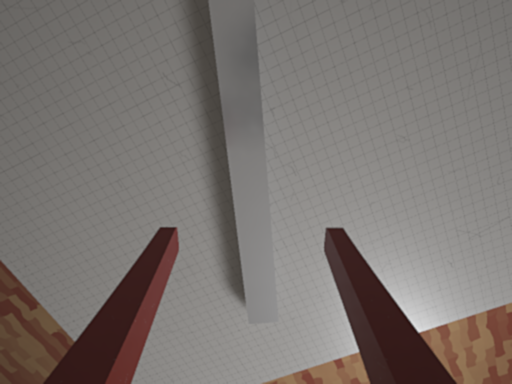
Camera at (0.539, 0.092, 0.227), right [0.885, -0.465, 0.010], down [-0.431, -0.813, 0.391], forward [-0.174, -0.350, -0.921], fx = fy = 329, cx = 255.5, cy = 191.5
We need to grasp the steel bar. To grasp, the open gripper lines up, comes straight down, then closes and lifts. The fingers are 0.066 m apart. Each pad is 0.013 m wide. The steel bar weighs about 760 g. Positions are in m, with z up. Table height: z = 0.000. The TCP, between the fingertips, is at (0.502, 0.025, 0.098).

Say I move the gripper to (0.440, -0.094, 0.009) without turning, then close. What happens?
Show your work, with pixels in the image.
Open fingertips: (213, 318) and (290, 318)
Their height above the table: 0.009 m
Way in: clear.
The fingers overlap it by 0.007 m from their tips.
Width at the pads: 0.025 m
Once gripped, the pads press on it head-on.
Weight: about 760 g
Center of mass: (250, 188), 0.117 m horizontally from the middle of where it's gripped
That's more twist than the pads can resist.
Answer: It swings in the fingers, since they grip too far from its center of mass.
